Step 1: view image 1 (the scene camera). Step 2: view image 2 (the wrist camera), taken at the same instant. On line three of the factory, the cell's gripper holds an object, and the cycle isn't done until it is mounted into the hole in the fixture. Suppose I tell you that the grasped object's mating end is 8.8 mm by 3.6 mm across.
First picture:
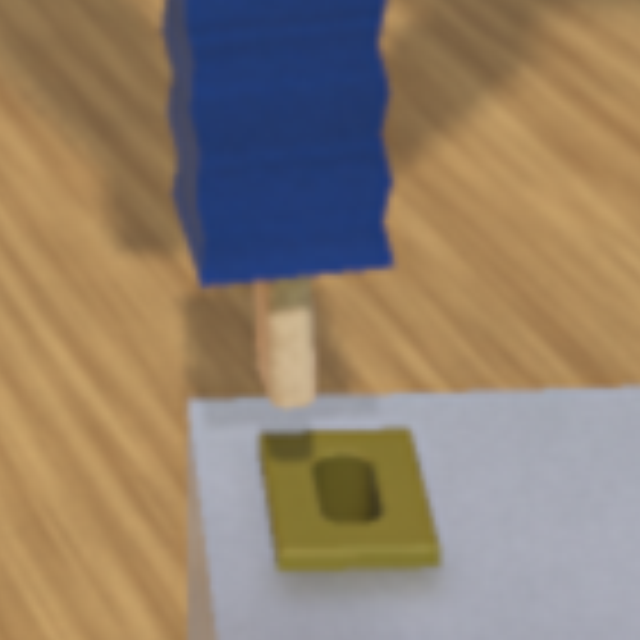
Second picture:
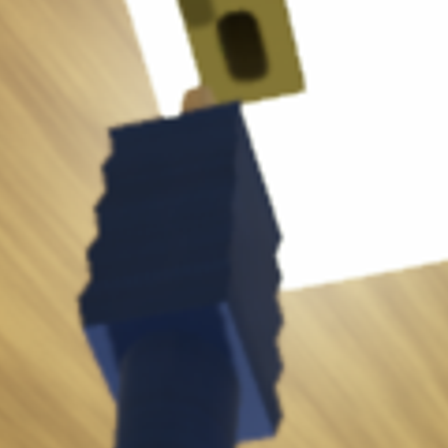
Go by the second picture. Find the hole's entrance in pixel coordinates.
x=242, y=47
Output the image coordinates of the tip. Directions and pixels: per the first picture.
x=286, y=383
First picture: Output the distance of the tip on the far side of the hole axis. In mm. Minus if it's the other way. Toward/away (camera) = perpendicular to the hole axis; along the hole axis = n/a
-2
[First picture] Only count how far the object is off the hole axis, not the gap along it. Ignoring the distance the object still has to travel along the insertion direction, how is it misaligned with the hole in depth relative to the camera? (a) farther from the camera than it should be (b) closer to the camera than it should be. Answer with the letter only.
b
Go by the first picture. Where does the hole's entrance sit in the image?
x=347, y=486
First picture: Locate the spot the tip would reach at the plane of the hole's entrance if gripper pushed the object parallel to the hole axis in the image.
x=284, y=494
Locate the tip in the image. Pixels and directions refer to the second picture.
x=204, y=116
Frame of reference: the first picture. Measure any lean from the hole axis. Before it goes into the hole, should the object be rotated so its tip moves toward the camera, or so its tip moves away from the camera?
It should be rotated so its tip moves away from the camera.
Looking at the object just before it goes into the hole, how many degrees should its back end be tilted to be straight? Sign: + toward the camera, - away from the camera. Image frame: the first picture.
+5°
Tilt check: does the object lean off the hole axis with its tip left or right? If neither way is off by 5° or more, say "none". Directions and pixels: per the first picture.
none
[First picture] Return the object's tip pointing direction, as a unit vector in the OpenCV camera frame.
[0.07, 0.90, 0.43]
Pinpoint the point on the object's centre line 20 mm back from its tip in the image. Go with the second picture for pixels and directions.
x=194, y=227
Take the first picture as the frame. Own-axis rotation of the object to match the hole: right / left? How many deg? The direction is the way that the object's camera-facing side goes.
3° left
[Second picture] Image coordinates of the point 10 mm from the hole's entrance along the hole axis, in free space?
x=247, y=100
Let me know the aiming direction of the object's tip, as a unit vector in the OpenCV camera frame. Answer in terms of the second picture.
[0.08, -0.51, 0.85]
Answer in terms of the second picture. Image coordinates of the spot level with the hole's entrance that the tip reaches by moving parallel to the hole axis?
x=202, y=62
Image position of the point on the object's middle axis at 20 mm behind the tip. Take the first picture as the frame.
x=275, y=137
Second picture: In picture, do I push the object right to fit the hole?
Yes
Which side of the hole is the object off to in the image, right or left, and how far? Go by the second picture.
Left, 5 mm
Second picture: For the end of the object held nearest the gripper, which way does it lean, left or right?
left
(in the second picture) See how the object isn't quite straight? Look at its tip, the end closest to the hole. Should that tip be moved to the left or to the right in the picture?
Left
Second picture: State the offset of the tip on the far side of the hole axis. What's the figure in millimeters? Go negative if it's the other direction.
2
